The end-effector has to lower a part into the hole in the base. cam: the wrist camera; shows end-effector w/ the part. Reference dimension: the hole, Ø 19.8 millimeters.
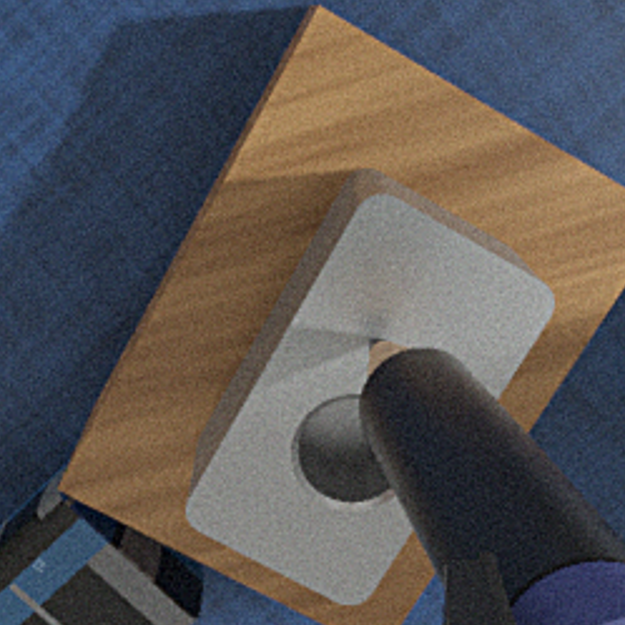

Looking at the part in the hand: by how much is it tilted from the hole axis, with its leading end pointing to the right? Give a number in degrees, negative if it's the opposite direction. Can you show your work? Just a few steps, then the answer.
Leading end at [374, 342]
50 mm back along its center line: [436, 431]
If it were straight, that would be at [402, 435]
The difference has a component of 34.5 px to the right
At about 7.46 px/mm, that's 34.5 / 7.46 = 4.6 mm
Its rear end leans asin(4.6 / 50) = 5° that way, so its leading end points to the left
=> -5
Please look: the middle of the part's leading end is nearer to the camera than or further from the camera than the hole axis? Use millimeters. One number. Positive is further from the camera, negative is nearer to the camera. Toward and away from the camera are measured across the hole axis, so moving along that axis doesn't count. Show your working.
Leading end at [374, 342], hole at [353, 453]
Gap along the axis ≈ 1.6 mm
Pushed straight in, it lands at [373, 340]
Its miss has a component of 106.4 px nearer to the camera
Scale that way ≈ 5.42 px/mm
Offset = 106.4 / 5.42 = 19.6 mm
=> -19.6
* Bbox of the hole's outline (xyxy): [298, 401, 408, 504]
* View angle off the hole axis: 20 degrees
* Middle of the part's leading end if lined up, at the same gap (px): [354, 456]
